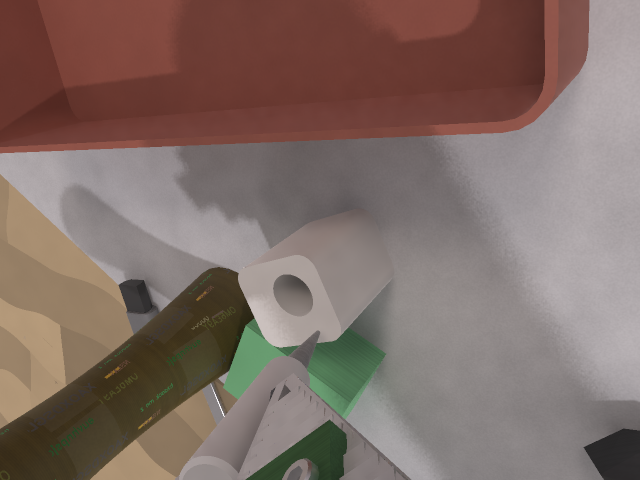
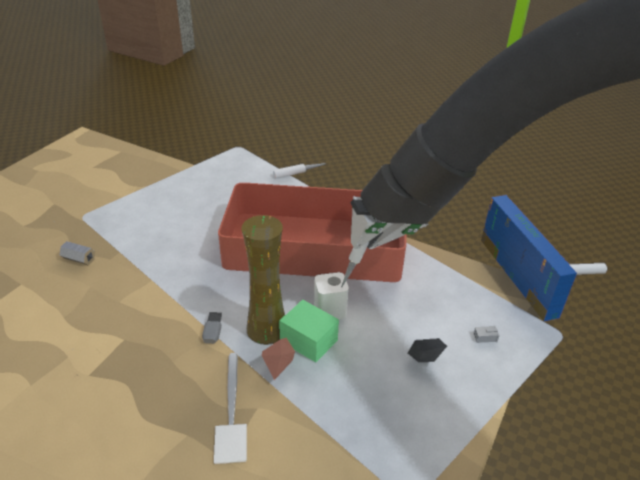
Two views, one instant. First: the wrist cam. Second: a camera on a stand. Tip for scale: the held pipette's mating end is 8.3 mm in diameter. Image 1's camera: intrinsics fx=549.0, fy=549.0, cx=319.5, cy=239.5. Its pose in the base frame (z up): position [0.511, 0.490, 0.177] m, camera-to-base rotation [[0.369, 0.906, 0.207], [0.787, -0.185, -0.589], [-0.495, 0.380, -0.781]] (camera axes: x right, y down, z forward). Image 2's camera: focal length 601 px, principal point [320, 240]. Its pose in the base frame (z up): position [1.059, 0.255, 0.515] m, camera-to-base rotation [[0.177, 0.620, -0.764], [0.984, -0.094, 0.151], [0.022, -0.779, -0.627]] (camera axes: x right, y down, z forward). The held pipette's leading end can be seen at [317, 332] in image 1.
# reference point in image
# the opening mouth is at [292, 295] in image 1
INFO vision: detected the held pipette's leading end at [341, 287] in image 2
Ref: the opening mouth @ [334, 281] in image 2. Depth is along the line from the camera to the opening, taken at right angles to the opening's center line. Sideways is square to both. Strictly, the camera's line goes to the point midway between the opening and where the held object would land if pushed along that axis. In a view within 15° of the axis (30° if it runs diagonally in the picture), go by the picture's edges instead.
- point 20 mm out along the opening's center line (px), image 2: [334, 268]
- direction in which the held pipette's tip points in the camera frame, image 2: [-0.36, 0.83, 0.42]
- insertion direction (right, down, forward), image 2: [-0.02, 0.78, 0.63]
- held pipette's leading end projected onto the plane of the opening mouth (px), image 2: [341, 288]
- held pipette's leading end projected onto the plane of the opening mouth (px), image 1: [321, 329]
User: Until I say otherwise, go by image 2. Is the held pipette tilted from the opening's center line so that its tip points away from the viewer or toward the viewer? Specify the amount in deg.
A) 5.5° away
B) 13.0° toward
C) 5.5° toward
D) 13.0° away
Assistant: B
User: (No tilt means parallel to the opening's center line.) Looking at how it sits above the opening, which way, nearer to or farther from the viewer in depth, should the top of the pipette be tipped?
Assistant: Toward the viewer
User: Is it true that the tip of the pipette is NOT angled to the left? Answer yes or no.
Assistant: no
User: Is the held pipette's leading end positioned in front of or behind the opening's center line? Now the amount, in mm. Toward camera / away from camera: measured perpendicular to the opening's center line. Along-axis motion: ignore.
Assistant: 12 mm in front
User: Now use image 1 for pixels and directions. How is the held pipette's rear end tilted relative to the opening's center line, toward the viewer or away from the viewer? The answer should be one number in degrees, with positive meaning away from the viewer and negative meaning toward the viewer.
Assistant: -22.6
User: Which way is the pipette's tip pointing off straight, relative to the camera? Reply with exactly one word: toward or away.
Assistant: away
